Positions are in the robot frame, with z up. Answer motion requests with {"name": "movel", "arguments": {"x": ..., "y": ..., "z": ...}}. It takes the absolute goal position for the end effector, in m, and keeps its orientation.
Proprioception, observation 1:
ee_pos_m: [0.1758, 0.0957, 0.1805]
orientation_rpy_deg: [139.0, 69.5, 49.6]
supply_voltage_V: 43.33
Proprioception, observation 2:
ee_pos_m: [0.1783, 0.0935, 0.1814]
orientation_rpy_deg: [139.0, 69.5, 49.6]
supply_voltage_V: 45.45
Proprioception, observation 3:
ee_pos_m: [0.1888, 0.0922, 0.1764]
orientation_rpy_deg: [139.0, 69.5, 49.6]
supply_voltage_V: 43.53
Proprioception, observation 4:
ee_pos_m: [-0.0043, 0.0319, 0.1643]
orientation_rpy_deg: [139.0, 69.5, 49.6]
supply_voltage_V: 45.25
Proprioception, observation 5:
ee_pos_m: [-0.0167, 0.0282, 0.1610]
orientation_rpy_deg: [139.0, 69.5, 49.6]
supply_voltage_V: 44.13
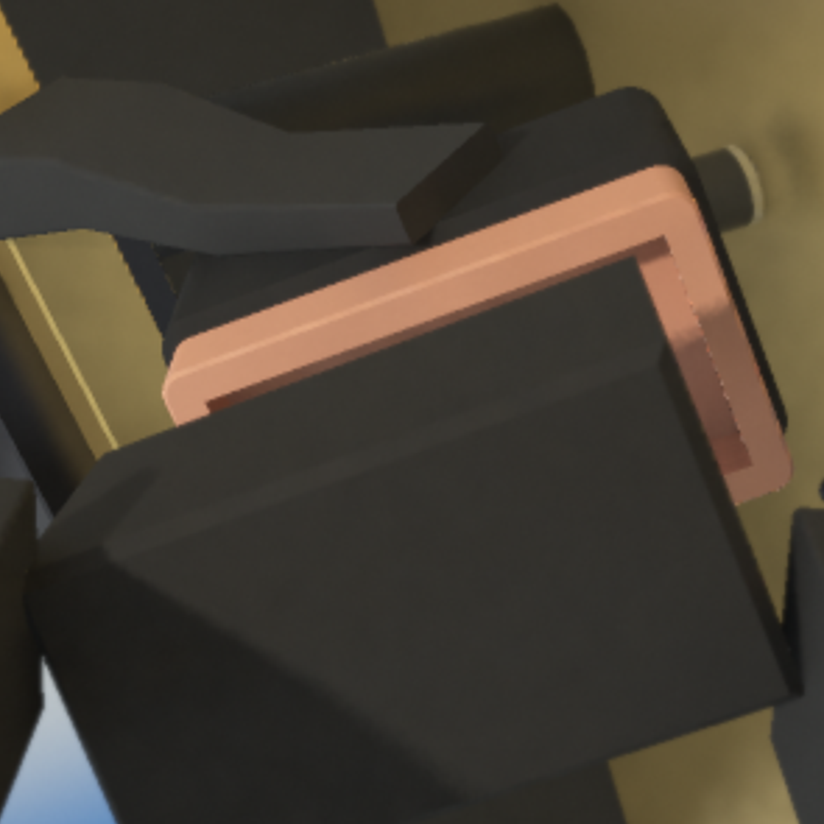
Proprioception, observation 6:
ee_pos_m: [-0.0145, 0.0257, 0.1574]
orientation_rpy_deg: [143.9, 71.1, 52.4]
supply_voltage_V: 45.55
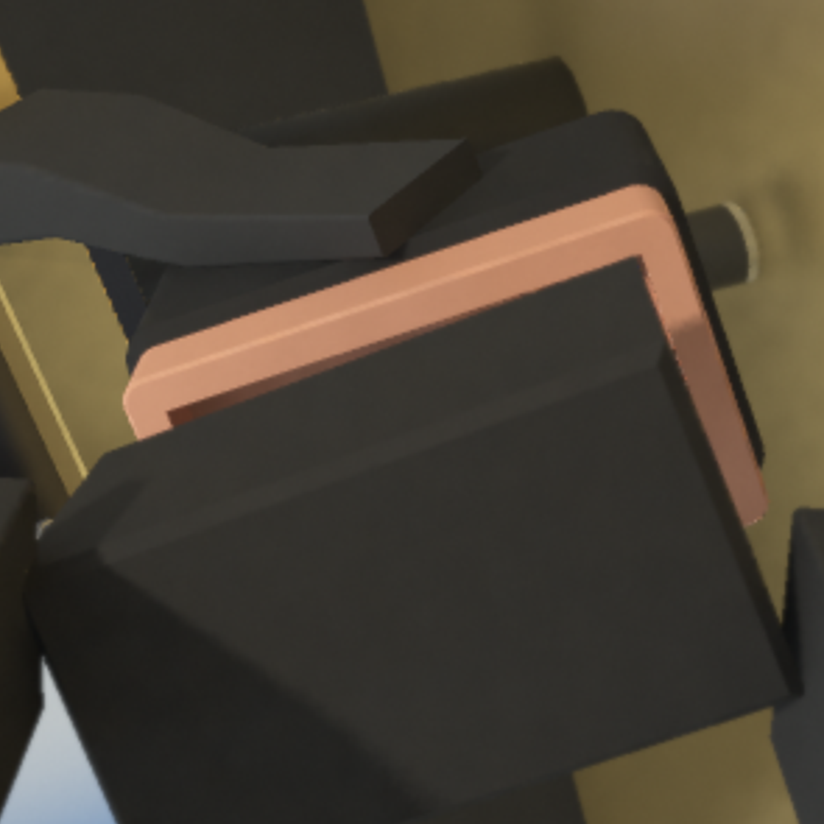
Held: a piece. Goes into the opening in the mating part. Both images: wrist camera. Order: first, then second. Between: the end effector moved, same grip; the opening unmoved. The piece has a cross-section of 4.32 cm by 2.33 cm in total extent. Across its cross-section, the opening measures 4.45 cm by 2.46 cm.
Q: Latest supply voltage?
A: 45.55 V

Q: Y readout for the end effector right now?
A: 0.0257
